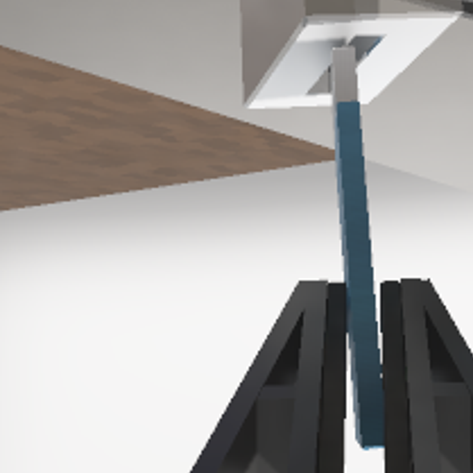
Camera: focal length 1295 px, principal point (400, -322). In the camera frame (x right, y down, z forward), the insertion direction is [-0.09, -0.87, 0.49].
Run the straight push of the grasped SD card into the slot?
No. Turn the grasped SD card 11.7° clockwise, as seen from its back end. Then guide it straight in.
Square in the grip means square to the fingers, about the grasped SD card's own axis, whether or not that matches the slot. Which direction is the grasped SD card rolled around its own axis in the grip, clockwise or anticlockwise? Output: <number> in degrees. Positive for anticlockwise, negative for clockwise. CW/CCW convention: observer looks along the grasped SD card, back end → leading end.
-1.5
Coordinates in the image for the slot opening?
(342, 67)
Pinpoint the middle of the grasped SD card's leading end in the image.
(341, 74)
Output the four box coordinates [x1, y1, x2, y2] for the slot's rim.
[306, 35, 384, 95]
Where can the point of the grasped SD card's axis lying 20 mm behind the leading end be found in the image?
(358, 294)
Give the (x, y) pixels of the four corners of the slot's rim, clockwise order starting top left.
(356, 35), (384, 35), (330, 94), (306, 95)
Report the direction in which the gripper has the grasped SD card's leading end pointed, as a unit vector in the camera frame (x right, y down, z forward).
[-0.10, -0.87, 0.48]
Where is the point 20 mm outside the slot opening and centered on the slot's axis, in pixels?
(357, 286)
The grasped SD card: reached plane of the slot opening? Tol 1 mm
Yes
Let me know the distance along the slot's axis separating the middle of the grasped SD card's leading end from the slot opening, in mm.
0.7
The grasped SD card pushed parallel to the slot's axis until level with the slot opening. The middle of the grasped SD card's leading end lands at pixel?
(341, 67)
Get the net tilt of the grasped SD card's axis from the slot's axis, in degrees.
0.6
